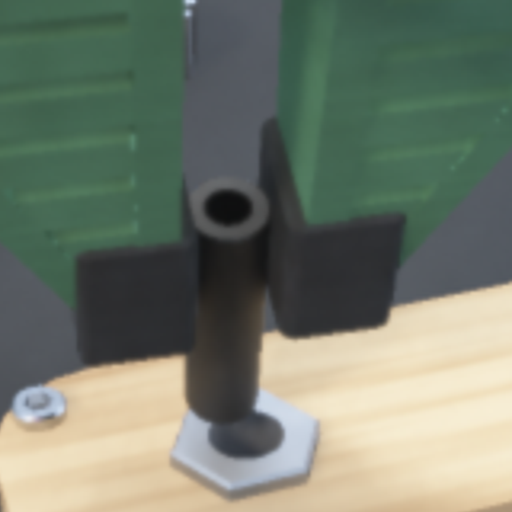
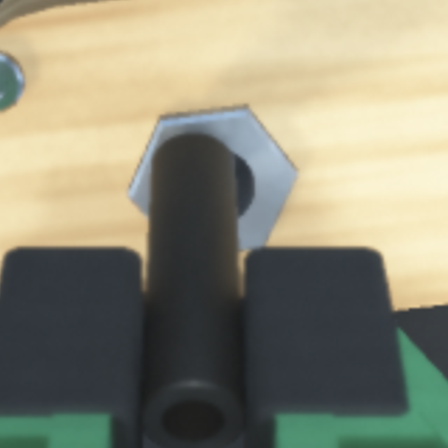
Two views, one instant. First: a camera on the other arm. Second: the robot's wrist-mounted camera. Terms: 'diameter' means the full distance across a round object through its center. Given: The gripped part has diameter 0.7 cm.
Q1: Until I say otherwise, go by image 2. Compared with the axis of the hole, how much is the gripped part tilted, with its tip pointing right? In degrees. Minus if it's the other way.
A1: 2
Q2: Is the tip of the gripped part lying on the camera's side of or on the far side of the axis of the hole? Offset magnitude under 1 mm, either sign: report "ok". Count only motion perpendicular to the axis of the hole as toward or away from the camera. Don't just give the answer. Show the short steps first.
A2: Image 2: tip at (193, 166), hole at (213, 187)
Image 1: tip at (221, 393), hole at (246, 434)
Let g be the gap along the axis, d the offset away from image 2's camera, and s the offset to the right in image 2
s ≈ -1.6 mm
In image 2 it looks -1.9 mm out along the axis: 0.37 g + 0.93 d + 0.02 s = -1.9
In image 1 it looks 3.8 mm out along the axis: 0.77 g - 0.62 d + 0.16 s = 3.8
Solving: g = 2.8 mm, d = -3.1 mm
So: Camera's side
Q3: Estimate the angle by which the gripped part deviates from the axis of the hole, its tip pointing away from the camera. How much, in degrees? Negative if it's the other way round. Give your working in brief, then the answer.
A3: Tip at (193, 166)
20 mm back along its center line: (193, 346)
If it were straight, that would be at (197, 273)
The difference has a component of 78.5 px away from the camera
At about 13.25 px/mm, that's 78.5 / 13.25 = 5.9 mm
Its rear end leans asin(5.9 / 20) = 17° that way, so its tip points towards the camera
So: -17
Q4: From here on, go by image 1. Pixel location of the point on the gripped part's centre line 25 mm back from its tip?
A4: (227, 219)
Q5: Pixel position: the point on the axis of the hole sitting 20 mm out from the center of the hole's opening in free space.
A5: (244, 255)
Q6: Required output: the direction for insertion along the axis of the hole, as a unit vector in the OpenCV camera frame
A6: [-0.01, 0.81, 0.58]
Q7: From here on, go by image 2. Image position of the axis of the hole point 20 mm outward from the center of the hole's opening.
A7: (222, 294)
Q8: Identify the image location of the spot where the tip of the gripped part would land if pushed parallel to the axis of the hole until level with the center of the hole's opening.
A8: (192, 154)
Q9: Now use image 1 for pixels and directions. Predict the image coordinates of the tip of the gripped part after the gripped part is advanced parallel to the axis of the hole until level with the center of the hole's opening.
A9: (222, 416)
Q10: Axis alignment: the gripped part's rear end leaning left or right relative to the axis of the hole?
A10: Right
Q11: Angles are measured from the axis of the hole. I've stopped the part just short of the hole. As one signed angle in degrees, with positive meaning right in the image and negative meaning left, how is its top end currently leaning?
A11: 2°
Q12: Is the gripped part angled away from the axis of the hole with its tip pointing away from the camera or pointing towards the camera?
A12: Away
